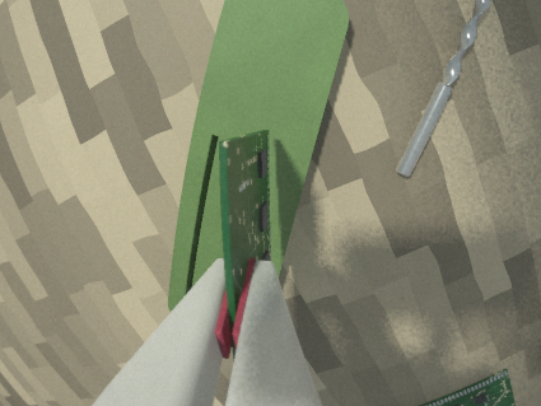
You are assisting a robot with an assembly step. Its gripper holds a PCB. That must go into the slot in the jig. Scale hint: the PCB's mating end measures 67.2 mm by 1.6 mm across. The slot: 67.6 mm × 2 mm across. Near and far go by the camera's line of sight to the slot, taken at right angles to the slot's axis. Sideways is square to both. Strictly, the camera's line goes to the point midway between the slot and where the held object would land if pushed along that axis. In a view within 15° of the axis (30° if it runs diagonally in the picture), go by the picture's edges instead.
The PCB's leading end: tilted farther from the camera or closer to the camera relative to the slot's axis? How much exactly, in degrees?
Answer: 6 deg farther
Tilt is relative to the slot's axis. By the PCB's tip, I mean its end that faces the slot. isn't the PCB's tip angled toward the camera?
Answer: no
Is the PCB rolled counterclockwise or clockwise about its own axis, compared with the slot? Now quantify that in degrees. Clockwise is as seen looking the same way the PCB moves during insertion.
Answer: 15 deg counterclockwise
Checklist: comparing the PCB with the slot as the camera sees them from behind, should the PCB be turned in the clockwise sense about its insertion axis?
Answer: Yes
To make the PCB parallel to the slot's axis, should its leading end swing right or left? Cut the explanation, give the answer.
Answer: Left
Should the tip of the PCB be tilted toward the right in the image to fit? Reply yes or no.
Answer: no
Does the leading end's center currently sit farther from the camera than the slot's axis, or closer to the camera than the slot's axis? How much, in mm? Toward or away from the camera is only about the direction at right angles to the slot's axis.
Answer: 14 mm closer
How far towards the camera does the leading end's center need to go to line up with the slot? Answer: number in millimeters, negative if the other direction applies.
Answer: -14
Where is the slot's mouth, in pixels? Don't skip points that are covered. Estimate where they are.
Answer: (197, 229)
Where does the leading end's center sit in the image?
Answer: (268, 241)
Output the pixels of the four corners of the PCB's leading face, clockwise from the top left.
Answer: (263, 134), (269, 134), (274, 331), (269, 331)
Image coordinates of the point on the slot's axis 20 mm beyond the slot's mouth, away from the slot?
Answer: (179, 257)
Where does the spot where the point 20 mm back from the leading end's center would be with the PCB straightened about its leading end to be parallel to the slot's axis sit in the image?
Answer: (259, 275)
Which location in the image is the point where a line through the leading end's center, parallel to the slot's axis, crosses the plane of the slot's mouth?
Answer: (272, 224)
